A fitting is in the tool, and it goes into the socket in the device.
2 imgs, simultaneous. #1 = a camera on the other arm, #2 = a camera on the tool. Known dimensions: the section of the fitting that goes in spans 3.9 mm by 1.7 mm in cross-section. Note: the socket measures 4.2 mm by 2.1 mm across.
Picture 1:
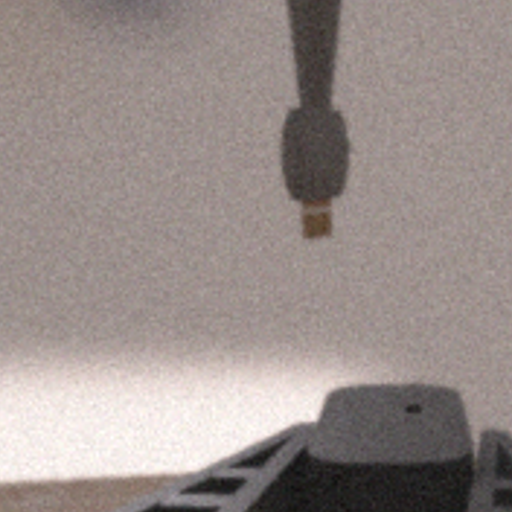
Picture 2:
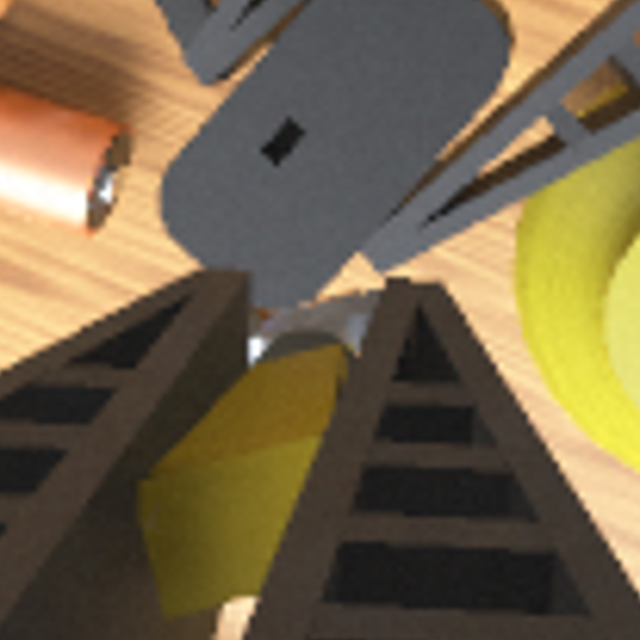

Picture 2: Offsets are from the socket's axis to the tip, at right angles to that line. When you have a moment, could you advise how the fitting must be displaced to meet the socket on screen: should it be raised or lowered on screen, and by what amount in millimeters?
Raised, 10.2 mm
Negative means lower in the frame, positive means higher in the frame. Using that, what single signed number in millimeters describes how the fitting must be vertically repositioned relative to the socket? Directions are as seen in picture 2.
+10.2 mm
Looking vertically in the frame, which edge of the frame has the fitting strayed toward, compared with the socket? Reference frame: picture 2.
The bottom edge
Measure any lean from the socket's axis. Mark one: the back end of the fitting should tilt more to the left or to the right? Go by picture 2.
left
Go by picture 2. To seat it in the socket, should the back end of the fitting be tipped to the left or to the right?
left
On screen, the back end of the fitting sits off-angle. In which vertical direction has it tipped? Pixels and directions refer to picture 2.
Up
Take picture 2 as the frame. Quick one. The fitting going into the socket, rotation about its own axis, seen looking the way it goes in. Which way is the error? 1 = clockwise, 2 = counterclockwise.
1
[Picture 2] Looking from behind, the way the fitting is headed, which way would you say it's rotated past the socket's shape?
Clockwise.
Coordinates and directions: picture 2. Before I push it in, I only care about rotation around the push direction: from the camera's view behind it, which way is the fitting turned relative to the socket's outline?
Clockwise
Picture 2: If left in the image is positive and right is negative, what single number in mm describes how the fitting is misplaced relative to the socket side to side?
-7.6 mm
